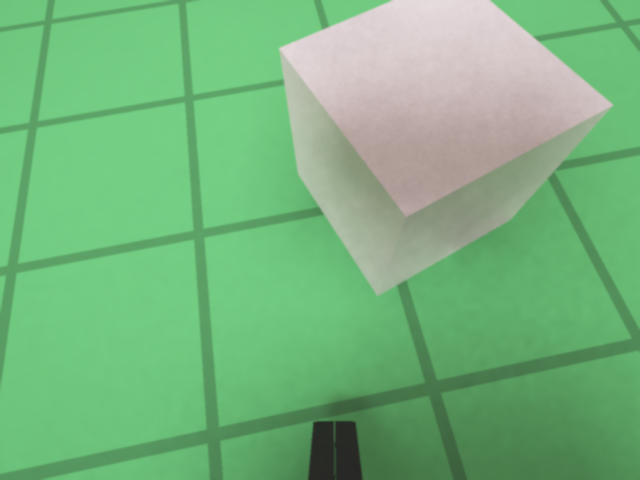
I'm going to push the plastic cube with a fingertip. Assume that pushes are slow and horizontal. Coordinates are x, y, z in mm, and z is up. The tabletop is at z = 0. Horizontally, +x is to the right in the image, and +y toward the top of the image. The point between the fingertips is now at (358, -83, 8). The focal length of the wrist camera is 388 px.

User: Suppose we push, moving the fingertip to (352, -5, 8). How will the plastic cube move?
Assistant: It slides, and turns clockwise by about 20° (seen from above).

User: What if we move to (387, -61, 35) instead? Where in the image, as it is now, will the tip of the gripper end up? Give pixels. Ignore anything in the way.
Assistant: (496, 300)

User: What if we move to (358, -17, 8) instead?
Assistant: (331, 180)
